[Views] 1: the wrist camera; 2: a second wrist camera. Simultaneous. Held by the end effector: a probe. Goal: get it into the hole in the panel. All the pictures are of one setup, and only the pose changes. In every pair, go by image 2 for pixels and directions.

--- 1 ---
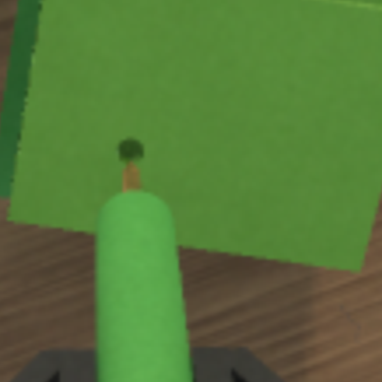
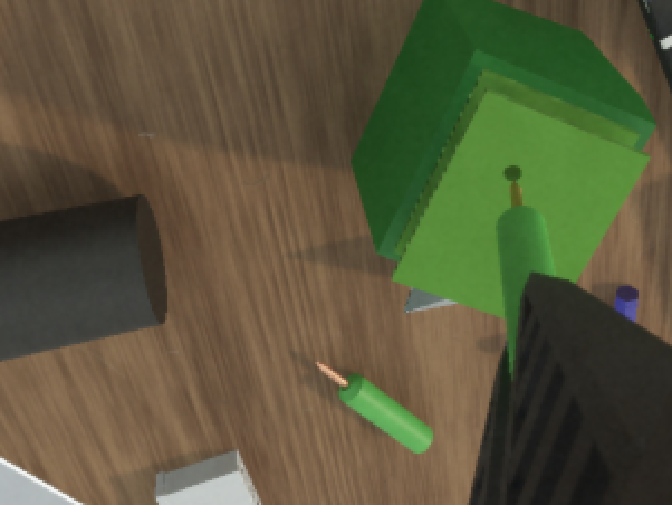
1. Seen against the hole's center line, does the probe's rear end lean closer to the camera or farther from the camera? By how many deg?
0°
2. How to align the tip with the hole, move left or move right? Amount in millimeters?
0.0 mm
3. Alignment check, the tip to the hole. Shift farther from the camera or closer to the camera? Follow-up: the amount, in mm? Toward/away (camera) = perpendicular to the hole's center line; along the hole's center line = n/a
0.0 mm
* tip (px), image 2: (513, 180)
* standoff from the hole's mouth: 2.7 mm

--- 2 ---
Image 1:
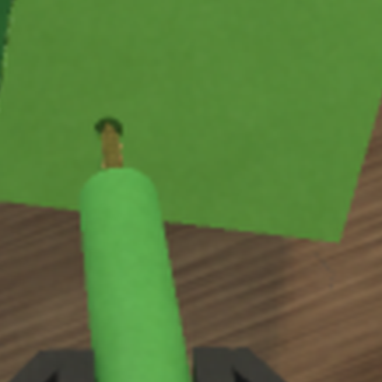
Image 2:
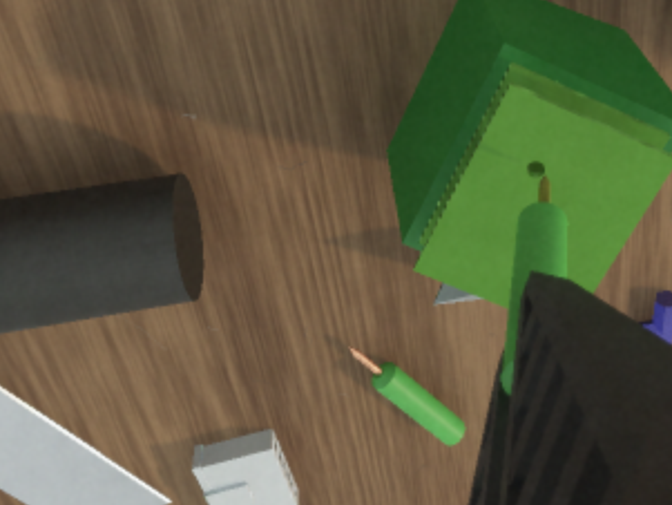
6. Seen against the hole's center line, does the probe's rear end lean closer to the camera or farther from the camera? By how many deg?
farther, 1°
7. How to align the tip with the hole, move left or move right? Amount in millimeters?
left, 1.6 mm
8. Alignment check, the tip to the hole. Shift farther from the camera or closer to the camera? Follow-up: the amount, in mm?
closer, 0.4 mm
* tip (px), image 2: (545, 175)
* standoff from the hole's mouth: 1.4 mm

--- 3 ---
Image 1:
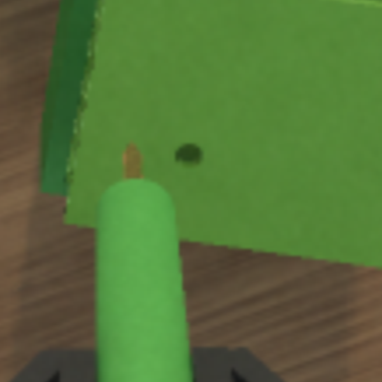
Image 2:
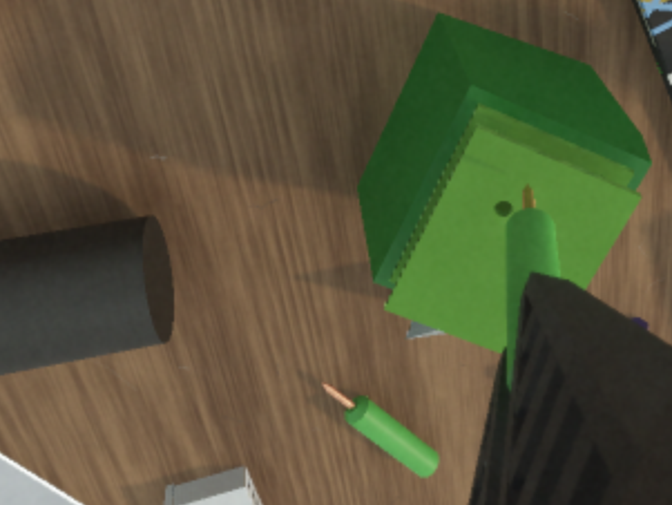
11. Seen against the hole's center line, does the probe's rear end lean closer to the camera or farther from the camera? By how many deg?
0°
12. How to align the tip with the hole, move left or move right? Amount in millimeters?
left, 4.3 mm
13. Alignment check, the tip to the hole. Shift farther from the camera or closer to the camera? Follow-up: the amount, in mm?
farther, 5.4 mm
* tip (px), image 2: (527, 184)
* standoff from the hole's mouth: 1.2 mm
